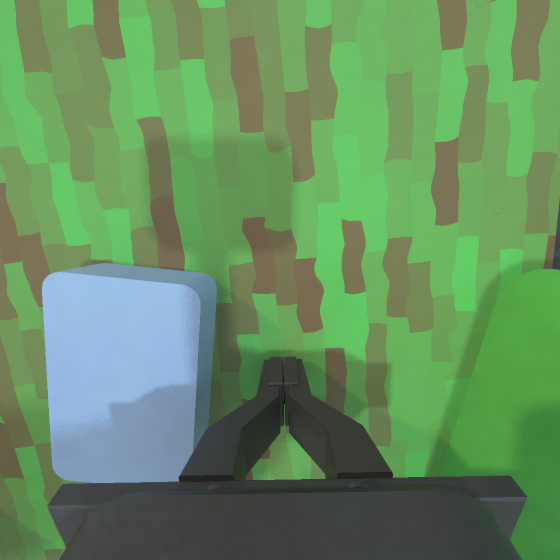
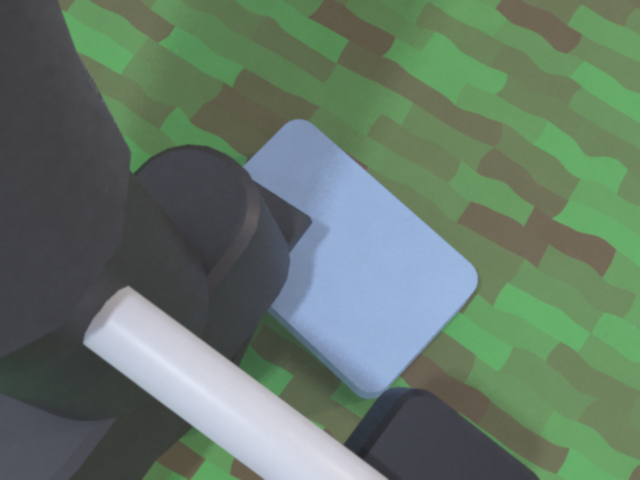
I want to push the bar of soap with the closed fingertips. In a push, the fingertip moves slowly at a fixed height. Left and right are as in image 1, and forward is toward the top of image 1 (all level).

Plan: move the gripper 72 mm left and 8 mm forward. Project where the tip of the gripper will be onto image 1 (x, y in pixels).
(126, 360)

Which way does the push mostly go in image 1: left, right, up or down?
left

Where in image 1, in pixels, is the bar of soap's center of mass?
(139, 372)

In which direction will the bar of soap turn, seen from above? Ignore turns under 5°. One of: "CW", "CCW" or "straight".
straight
